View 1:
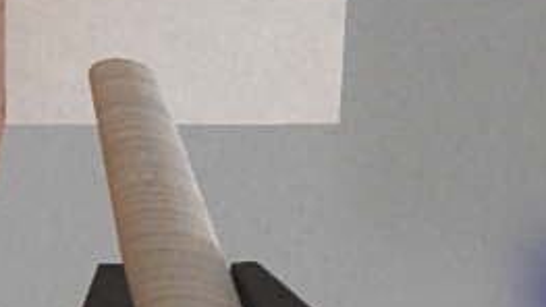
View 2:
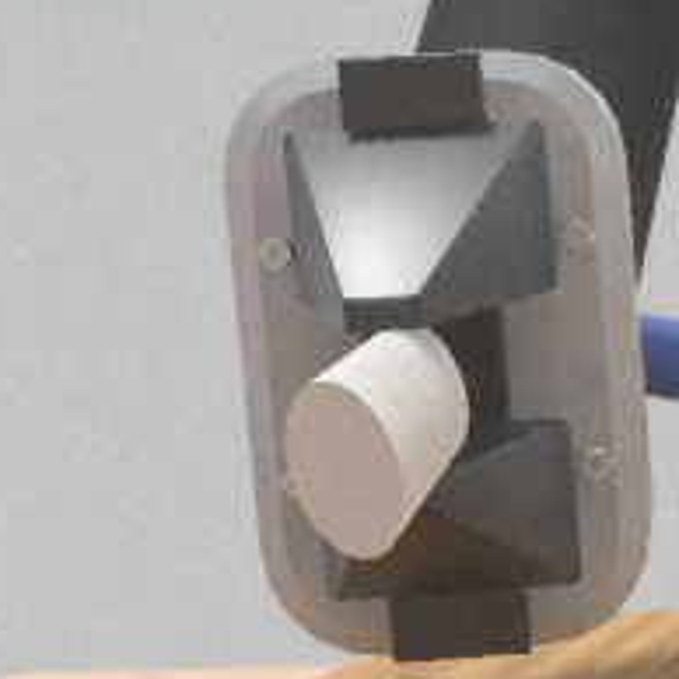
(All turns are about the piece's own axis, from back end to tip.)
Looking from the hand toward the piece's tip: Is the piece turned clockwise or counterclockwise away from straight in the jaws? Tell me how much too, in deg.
14° clockwise
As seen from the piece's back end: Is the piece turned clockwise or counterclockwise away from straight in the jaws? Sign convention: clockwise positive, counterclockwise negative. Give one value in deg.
14
